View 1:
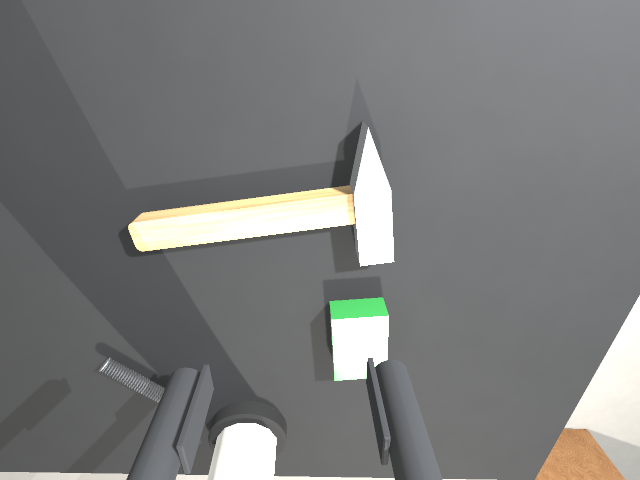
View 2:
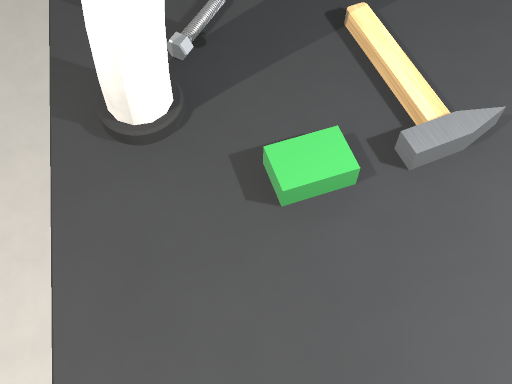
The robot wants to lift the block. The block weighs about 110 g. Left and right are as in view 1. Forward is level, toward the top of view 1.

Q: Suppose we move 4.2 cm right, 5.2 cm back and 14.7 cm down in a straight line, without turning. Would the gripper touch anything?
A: No.
